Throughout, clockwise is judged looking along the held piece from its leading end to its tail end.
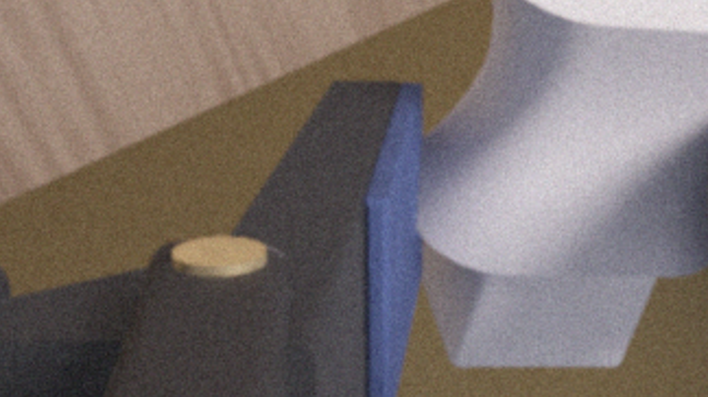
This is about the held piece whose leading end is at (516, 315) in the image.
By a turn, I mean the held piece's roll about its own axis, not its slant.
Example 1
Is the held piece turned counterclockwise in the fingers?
No
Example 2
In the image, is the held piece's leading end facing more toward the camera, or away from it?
Away
